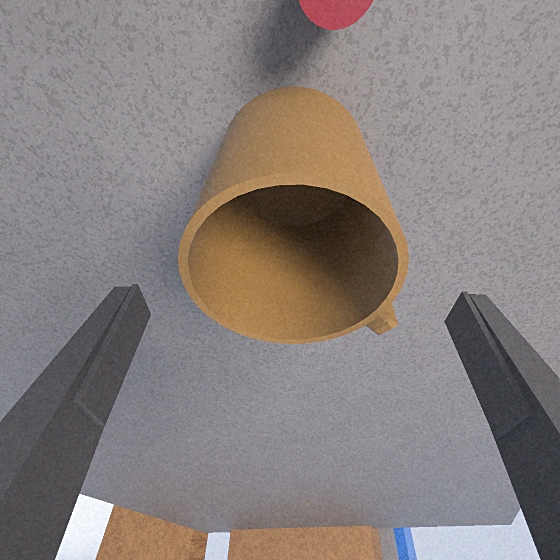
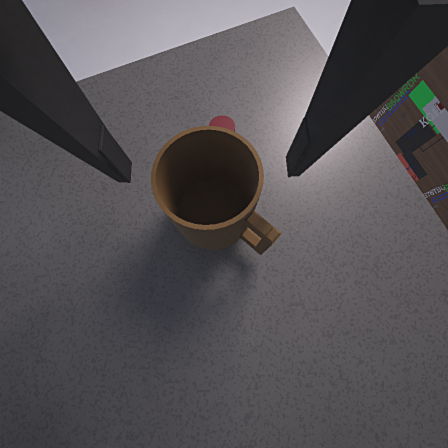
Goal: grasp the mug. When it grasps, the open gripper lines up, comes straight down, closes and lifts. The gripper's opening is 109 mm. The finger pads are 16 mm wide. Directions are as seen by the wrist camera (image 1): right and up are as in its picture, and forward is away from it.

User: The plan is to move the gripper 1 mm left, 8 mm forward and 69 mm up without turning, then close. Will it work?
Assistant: No

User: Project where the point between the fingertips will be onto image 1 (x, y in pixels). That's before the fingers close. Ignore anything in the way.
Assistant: [292, 121]

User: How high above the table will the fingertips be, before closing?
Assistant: 52 mm
